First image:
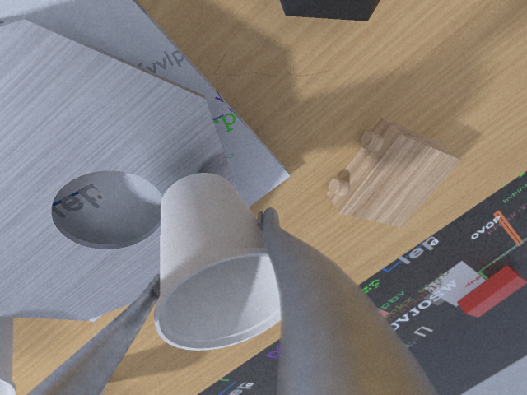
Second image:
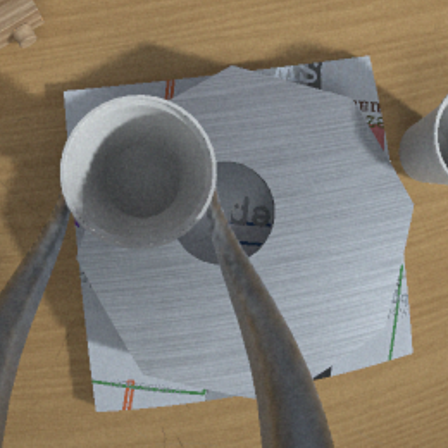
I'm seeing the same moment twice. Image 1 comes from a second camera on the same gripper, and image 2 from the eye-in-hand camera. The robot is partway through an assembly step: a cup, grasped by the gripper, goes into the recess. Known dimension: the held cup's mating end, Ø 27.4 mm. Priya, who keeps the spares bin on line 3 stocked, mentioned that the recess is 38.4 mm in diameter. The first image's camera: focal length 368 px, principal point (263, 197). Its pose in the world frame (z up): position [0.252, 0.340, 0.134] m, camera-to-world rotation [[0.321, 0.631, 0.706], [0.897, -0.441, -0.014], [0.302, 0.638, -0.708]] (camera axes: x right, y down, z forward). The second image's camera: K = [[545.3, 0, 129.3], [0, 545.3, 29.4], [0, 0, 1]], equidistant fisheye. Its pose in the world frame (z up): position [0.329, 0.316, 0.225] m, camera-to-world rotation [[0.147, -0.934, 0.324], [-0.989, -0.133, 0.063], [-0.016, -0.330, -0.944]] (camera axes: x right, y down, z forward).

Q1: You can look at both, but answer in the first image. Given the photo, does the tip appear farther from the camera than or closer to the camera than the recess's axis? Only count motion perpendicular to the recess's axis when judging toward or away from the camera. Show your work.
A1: Tip at (199, 203), recess at (111, 213)
Gap along the axis ≈ 8.7 mm
Pushed straight in, it lands at (195, 188)
Its miss has a component of 13.0 px closer to the camera
Scale that way ≈ 2.04 px/mm
Offset = 13.0 / 2.04 = 6.4 mm
So: Closer
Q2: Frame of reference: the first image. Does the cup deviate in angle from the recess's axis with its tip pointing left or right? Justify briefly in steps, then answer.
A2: Tip at (199, 203)
30 mm back along its center line: (219, 266)
If it were straight, that would be at (216, 267)
The difference has a component of 3.1 px right
At about 3.29 px/mm, that's 3.1 / 3.29 = 0.9 mm
Its back end leans asin(0.9 / 30) = 2° that way, so its tip points left
So: Left
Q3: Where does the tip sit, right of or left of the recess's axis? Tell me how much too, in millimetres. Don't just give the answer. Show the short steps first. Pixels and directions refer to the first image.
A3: Tip at (199, 203), recess at (111, 213)
Gap along the axis ≈ 8.7 mm
Pushed straight in, it lands at (195, 188)
Its miss has a component of 86.3 px right
Scale that way ≈ 2.8 px/mm
Offset = 86.3 / 2.8 = 30.8 mm
So: Right, 30.8 mm
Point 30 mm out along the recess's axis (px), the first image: (112, 278)
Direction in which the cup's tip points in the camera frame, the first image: [-0.33, -0.62, 0.71]
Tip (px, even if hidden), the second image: (142, 181)
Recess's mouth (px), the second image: (223, 212)
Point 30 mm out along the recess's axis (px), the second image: (238, 212)
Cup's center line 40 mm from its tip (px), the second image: (138, 172)
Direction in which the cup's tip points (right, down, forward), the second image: [0.05, 0.33, 0.94]
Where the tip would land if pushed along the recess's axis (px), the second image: (142, 182)
